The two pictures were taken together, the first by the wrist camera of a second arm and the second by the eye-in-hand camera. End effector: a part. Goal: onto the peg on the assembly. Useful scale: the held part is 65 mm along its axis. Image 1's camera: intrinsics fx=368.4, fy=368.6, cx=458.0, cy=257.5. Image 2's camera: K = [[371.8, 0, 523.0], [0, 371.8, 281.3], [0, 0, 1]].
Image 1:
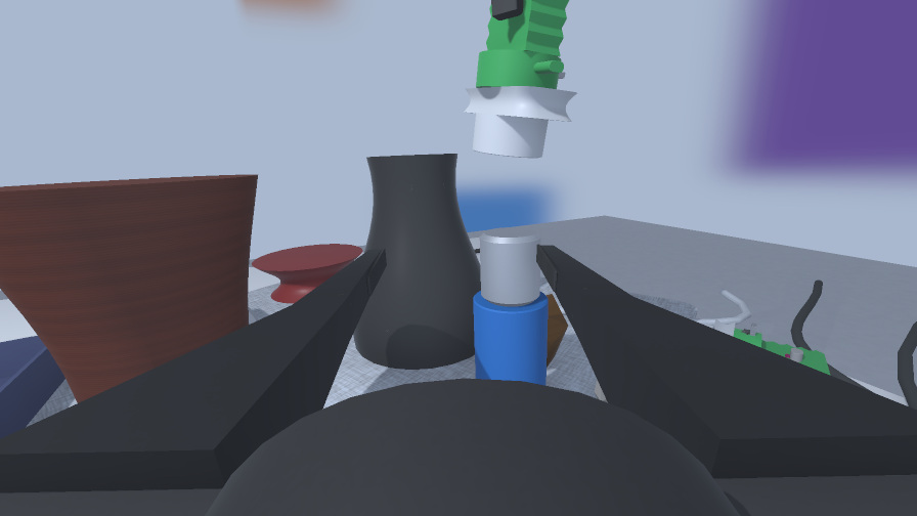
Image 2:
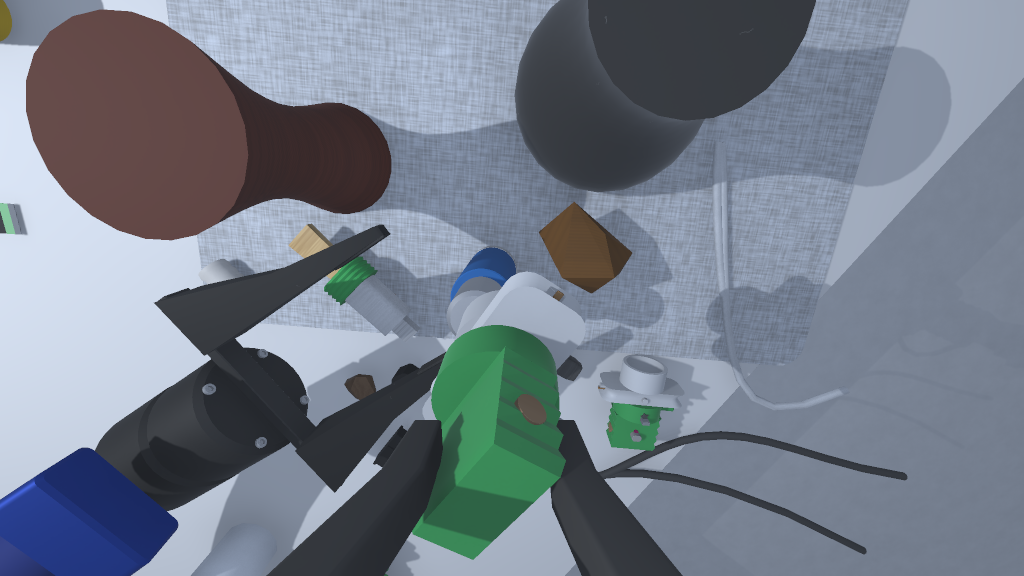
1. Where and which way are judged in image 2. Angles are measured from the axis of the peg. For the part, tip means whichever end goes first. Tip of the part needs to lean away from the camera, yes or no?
Yes
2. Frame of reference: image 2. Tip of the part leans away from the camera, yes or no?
No
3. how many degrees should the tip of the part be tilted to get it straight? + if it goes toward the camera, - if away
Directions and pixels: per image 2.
-9°
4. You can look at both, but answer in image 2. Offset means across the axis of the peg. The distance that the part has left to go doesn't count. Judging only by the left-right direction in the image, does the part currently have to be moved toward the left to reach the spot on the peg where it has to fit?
Yes
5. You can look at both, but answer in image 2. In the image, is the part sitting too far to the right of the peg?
Yes
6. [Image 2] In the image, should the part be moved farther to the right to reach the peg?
No
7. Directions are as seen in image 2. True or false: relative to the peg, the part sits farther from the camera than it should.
False
